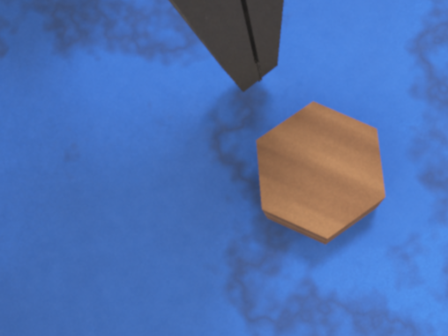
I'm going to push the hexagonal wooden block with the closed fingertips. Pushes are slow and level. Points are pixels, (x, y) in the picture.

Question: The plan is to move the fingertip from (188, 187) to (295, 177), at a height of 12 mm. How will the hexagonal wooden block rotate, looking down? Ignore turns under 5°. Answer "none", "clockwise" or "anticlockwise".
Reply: none

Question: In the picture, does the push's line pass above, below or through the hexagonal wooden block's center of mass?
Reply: Through it

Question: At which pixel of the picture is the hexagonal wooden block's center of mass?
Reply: (319, 175)

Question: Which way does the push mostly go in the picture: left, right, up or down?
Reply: right
